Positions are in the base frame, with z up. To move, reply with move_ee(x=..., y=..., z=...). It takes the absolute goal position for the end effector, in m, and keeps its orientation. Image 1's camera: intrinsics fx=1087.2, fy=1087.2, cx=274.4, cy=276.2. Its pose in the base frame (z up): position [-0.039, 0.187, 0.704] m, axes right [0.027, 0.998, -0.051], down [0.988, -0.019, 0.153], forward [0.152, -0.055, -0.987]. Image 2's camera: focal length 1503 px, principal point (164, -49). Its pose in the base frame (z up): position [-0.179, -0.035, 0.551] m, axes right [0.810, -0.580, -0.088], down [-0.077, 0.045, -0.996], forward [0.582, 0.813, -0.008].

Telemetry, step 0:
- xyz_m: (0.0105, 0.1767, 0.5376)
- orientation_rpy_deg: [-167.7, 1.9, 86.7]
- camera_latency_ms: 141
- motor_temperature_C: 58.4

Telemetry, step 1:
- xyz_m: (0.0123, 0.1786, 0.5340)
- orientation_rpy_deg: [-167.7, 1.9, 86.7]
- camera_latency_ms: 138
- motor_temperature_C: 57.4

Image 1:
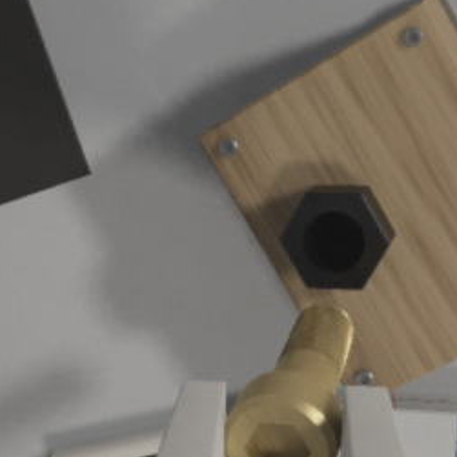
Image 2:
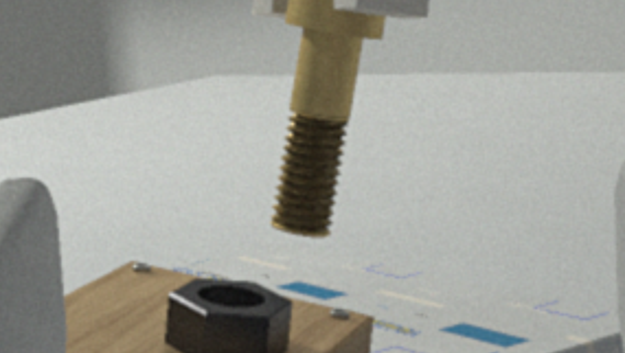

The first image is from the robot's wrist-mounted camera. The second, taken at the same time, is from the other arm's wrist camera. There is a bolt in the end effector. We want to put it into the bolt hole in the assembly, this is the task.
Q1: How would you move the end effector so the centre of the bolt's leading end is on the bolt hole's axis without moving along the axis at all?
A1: move_ee(x=-0.0027, y=0.1787, z=0.5355)
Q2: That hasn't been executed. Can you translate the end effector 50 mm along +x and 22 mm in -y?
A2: move_ee(x=0.0623, y=0.1566, z=0.5340)
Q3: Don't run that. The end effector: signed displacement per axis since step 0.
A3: (0.0018, 0.0019, -0.0036)
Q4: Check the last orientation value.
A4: [-167.7, 1.9, 86.7]
